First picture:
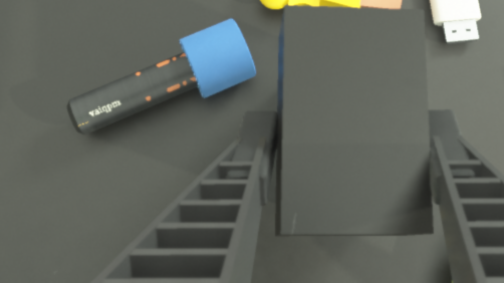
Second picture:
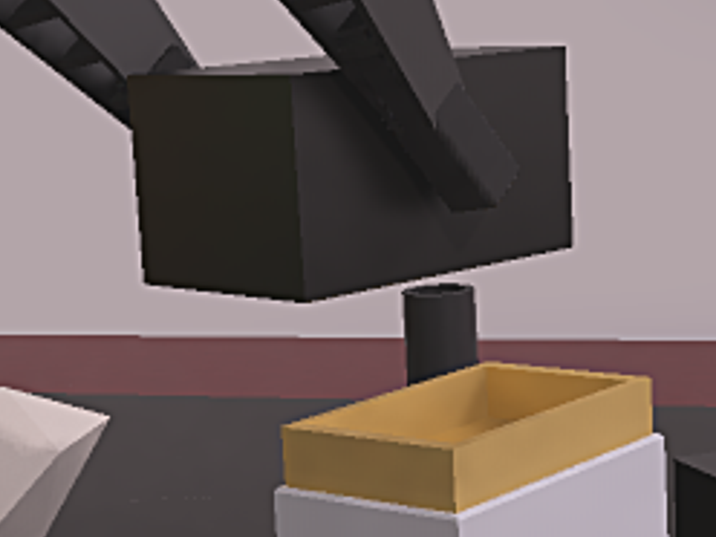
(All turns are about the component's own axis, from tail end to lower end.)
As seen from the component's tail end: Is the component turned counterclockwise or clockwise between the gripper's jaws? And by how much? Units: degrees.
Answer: 0°

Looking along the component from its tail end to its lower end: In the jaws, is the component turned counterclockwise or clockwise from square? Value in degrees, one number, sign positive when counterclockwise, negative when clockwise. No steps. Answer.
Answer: 0
